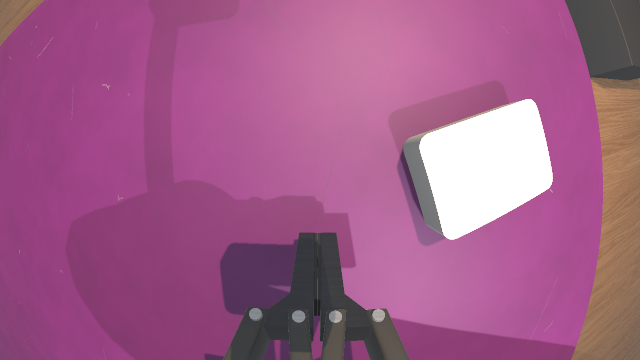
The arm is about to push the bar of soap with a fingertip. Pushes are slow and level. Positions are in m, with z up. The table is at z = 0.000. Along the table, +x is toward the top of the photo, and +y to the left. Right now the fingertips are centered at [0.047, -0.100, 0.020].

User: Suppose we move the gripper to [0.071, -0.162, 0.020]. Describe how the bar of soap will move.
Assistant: It slides along with almost no turn.
